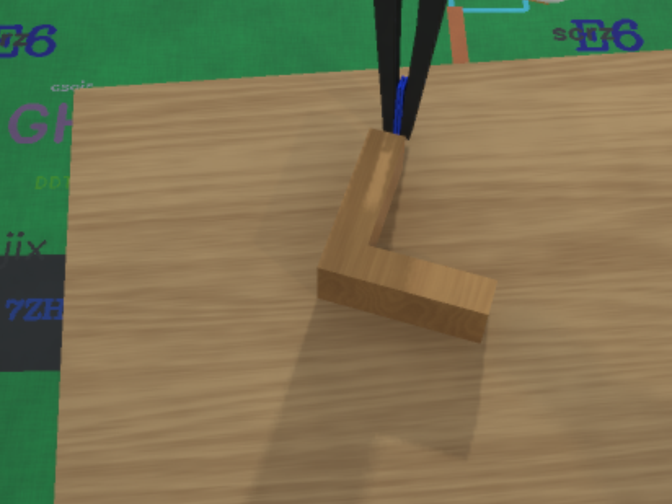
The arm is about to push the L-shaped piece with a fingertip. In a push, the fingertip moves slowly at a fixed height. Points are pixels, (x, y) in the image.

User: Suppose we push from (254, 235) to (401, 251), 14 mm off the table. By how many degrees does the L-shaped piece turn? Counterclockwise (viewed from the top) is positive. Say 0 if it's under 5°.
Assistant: 0
